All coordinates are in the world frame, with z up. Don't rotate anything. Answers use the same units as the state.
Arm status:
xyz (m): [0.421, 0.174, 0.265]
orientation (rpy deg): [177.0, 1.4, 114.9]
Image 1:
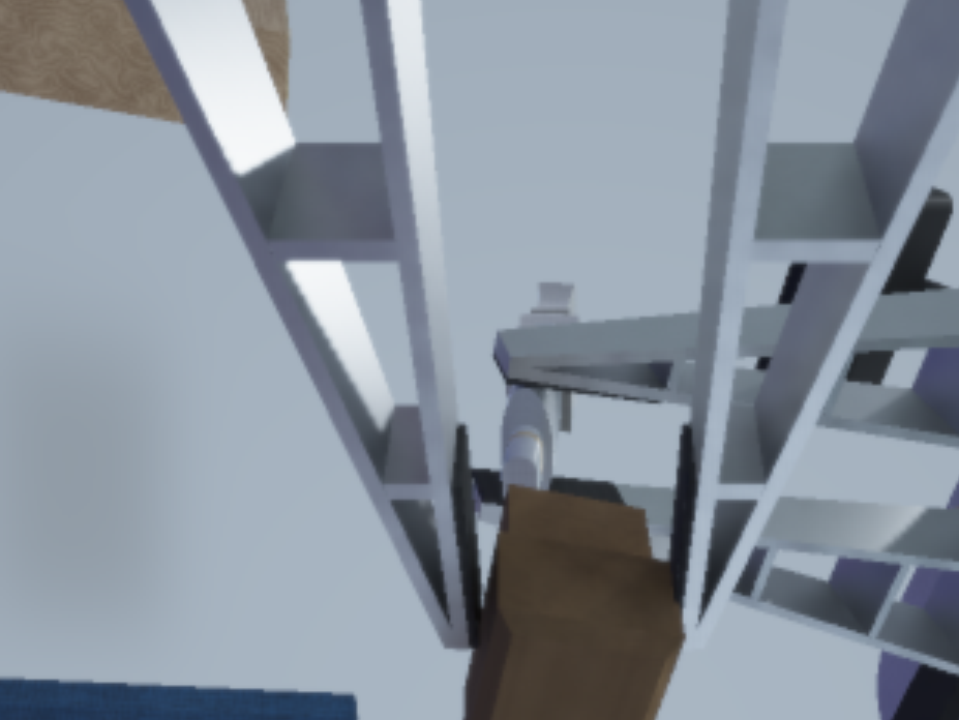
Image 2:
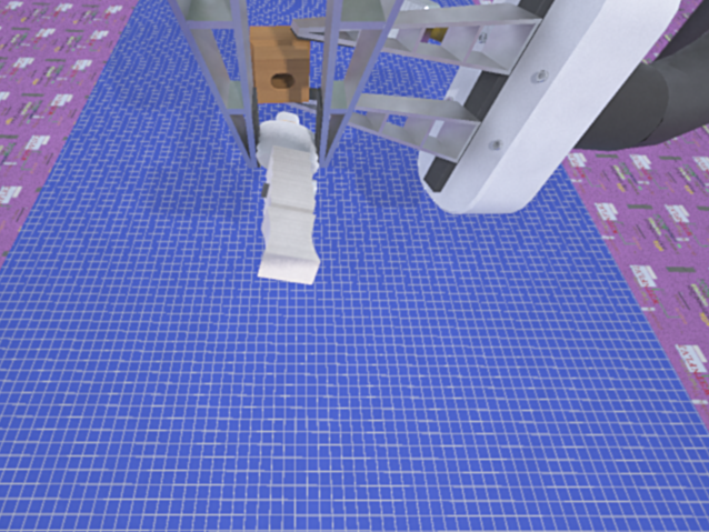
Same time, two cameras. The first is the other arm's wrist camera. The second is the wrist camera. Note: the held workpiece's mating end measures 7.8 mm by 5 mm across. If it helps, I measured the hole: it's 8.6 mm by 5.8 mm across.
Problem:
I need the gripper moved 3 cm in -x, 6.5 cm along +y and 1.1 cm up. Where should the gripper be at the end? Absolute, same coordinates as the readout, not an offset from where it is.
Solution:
[0.391, 0.239, 0.276]
